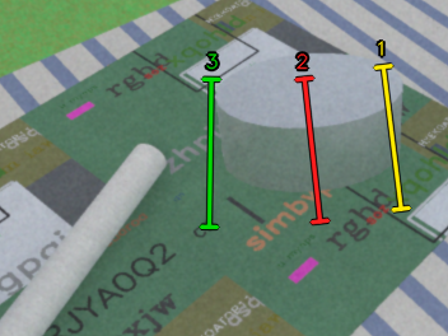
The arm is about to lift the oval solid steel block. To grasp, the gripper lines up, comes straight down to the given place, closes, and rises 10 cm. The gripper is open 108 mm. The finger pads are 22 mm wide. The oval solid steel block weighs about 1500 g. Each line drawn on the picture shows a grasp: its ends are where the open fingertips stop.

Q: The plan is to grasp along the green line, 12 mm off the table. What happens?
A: It slips out as the fingers close.
